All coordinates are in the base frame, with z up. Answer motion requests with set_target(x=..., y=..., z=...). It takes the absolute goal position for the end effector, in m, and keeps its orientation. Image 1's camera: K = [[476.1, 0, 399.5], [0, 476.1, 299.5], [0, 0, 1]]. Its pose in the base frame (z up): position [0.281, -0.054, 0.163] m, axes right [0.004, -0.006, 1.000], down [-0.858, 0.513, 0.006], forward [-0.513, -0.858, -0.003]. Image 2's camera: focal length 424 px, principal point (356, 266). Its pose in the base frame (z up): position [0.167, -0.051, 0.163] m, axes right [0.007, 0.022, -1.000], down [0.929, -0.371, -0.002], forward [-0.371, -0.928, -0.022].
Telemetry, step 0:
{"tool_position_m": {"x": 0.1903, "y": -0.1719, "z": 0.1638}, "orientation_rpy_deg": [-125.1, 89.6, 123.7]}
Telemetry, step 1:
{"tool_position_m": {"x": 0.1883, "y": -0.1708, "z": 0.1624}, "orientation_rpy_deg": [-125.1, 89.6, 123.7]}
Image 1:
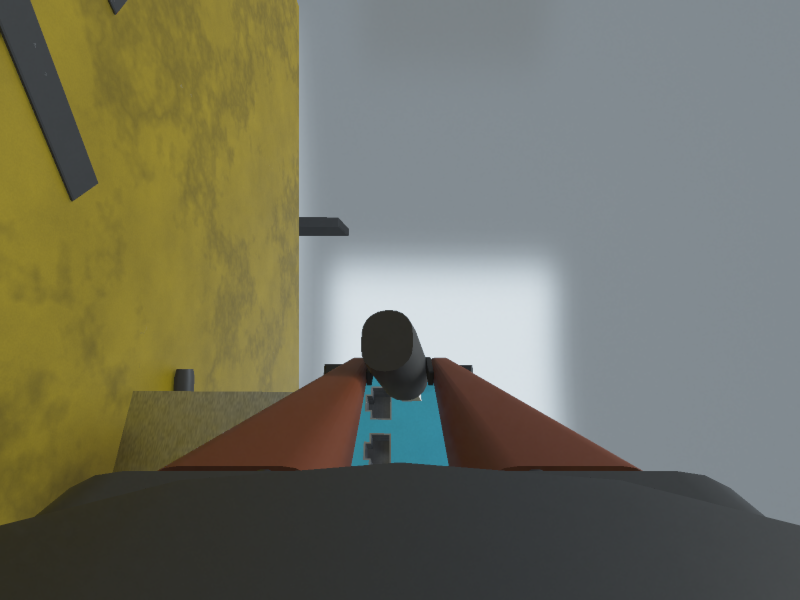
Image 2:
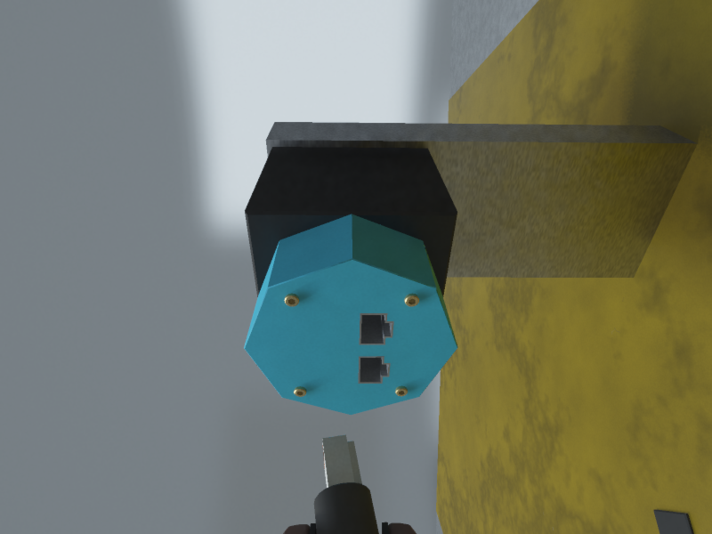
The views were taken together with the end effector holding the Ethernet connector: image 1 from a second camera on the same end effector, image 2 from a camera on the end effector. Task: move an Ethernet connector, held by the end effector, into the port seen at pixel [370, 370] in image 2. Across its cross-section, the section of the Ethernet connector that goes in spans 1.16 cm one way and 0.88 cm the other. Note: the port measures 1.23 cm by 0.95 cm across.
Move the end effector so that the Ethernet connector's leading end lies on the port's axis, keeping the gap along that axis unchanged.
set_target(x=0.1885, y=-0.1712, z=0.1507)
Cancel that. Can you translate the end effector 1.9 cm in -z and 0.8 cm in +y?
set_target(x=0.1883, y=-0.1628, z=0.1434)
